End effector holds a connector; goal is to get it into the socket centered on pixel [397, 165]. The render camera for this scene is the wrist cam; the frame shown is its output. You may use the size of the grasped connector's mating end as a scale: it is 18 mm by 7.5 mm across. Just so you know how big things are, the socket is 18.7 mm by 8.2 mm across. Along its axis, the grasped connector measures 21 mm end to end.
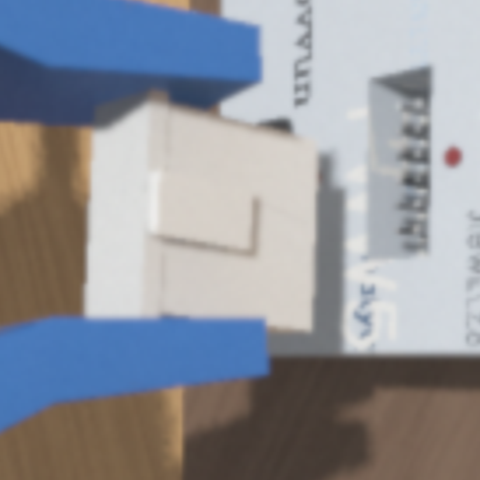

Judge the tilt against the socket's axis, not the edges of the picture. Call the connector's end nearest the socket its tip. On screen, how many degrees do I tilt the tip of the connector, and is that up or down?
2.8°, up

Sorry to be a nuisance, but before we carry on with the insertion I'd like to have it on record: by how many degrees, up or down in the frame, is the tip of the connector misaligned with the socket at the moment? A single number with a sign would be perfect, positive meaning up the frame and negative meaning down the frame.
-2.8°

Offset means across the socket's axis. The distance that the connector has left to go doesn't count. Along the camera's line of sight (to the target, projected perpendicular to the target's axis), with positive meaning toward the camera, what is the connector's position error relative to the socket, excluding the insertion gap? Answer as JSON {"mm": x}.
{"mm": -1.6}

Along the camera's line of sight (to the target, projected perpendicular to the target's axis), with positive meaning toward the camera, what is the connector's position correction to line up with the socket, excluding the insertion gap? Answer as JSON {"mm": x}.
{"mm": 1.6}

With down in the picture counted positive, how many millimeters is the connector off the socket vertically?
8.5 mm

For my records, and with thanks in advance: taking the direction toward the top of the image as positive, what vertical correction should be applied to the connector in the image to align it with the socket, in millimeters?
+8.5 mm

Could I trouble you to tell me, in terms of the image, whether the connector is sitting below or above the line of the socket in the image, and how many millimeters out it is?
Below, 8.5 mm
